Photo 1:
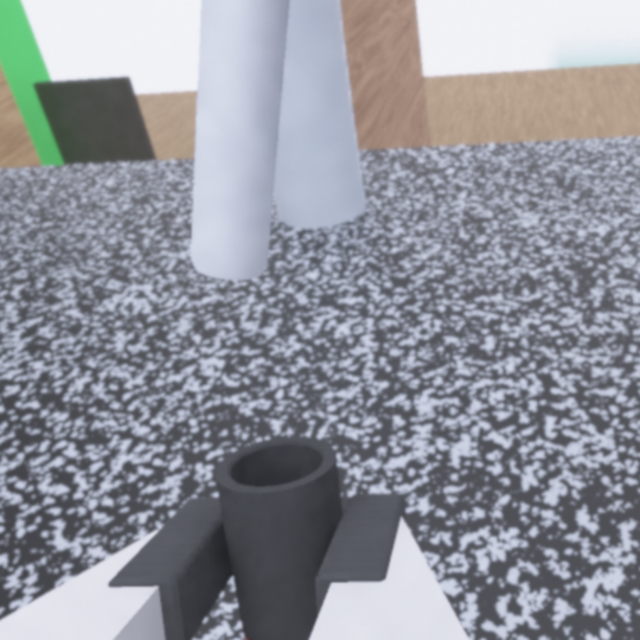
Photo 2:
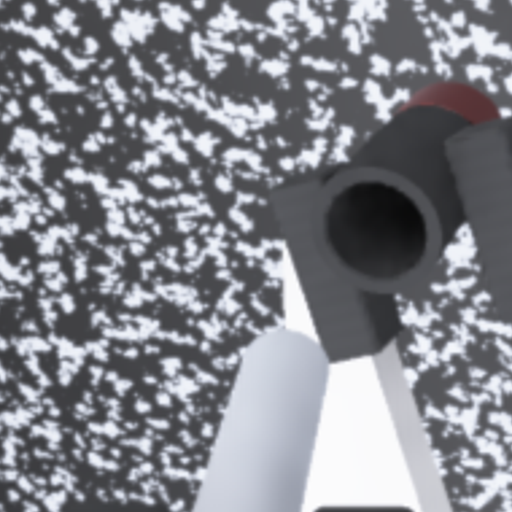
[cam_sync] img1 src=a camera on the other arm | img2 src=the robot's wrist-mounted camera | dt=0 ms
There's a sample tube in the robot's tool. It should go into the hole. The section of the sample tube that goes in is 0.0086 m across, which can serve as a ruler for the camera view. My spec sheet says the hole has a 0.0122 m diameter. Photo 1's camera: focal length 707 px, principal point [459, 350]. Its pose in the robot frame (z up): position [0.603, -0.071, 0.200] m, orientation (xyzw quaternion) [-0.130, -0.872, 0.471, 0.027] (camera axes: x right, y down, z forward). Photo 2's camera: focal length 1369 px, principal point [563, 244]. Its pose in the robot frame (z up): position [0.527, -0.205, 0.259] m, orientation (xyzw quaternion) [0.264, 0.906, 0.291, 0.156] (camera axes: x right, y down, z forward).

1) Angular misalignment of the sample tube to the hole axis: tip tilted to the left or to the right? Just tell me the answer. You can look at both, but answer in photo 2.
left

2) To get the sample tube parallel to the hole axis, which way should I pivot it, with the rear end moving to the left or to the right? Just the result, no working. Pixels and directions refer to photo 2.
left

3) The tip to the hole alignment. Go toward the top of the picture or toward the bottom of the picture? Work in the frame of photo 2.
up

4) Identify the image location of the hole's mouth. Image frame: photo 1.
[276, 462]

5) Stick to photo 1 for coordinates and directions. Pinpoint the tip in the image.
[229, 268]

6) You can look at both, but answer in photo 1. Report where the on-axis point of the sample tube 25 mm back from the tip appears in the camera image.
[243, 42]

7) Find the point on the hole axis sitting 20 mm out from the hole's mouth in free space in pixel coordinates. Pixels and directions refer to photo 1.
[256, 320]

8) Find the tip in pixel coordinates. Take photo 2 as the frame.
[287, 363]

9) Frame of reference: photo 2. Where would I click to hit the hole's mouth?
[375, 231]

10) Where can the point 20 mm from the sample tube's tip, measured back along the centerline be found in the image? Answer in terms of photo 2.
[258, 474]

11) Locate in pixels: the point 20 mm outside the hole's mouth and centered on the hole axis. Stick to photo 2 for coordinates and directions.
[315, 305]

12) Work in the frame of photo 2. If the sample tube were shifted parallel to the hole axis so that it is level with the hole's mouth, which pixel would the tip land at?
[373, 255]

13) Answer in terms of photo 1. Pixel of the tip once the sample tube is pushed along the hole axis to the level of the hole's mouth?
[260, 472]

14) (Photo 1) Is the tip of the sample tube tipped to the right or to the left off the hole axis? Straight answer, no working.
left
